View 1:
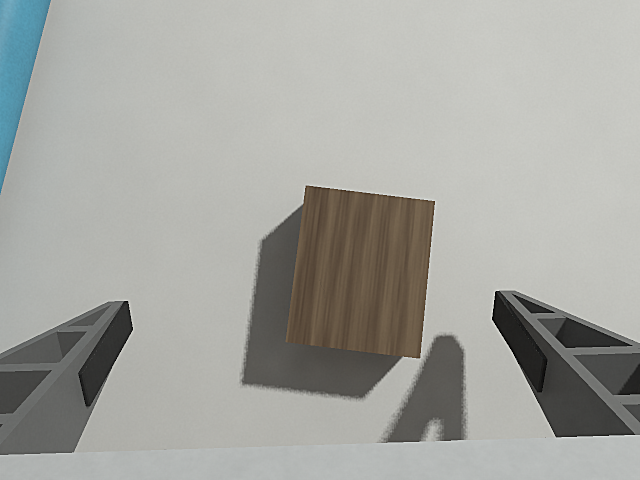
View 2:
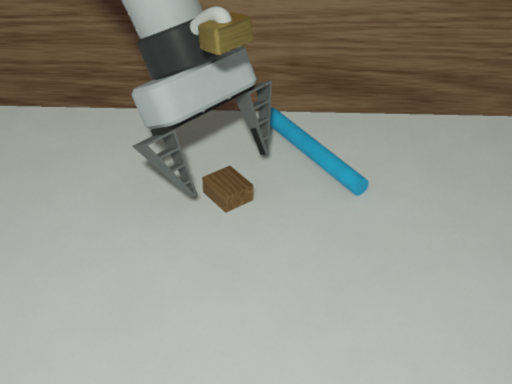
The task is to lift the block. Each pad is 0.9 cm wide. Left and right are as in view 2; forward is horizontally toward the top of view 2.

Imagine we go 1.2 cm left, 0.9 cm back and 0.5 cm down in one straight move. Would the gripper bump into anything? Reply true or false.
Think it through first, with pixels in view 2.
Path of the gripper's tip: (230, 173) to (217, 182)
Height above the table: 1.6 cm to 1.2 cm
Nothing is in the way.
Answer: false
